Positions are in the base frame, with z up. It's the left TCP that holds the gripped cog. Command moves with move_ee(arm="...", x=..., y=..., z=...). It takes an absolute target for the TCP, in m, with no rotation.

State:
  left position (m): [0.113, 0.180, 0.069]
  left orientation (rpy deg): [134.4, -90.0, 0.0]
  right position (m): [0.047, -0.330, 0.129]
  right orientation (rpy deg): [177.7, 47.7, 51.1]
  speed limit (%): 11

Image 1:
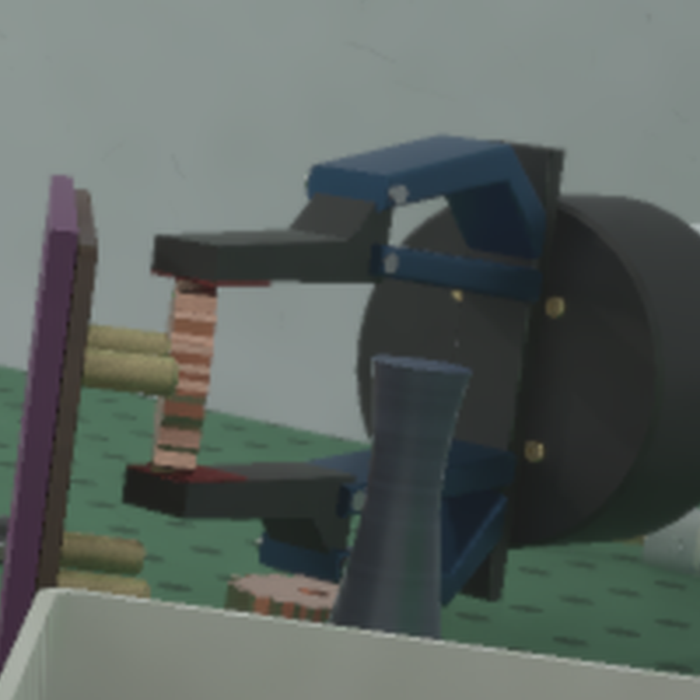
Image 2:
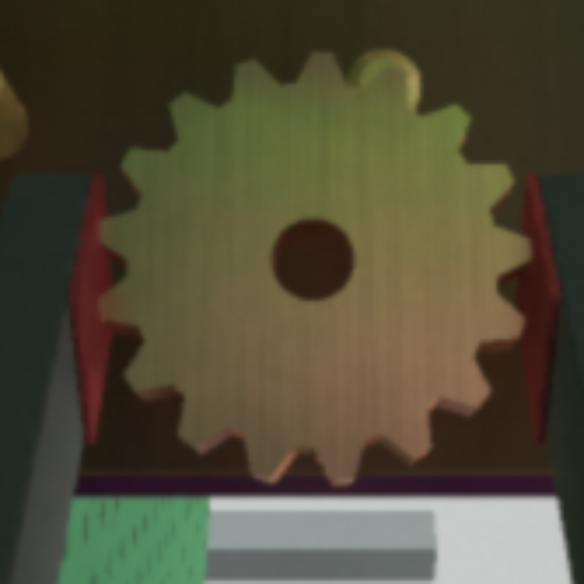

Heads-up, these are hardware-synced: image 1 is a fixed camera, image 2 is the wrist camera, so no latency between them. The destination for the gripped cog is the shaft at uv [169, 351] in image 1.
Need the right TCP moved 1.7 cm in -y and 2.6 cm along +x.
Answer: move_ee(arm="right", x=0.073, y=-0.347, z=0.129)
